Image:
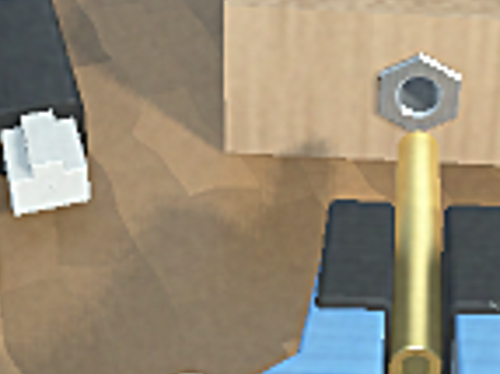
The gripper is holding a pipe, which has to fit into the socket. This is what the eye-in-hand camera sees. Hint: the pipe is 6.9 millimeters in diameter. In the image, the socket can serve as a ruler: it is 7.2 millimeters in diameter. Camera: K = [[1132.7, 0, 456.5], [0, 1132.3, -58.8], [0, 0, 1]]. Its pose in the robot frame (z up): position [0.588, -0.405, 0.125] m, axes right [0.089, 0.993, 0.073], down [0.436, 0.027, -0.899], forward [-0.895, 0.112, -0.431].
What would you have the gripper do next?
It's lined up and straight, so guide it straight in.

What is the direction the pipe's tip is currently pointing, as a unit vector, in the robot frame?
[-1.00, 0.06, 0.00]

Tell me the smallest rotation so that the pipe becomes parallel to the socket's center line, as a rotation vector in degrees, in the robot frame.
[0, 0, 0]

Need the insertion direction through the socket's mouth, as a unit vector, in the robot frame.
[-1.00, 0.07, 0.00]

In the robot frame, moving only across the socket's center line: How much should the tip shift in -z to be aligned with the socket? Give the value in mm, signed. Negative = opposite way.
-0.1

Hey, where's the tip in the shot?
[417, 149]

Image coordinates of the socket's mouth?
[419, 96]

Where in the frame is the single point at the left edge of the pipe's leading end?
[396, 149]

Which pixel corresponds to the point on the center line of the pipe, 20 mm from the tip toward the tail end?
[417, 231]

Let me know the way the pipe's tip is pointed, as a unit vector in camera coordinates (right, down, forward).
[-0.02, -0.43, 0.90]

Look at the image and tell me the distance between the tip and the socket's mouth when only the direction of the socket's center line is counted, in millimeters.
15.1

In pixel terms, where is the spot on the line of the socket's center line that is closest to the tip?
[418, 148]

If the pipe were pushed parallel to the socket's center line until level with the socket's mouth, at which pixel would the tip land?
[418, 97]

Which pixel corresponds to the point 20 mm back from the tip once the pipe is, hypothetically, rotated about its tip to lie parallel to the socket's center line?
[416, 231]
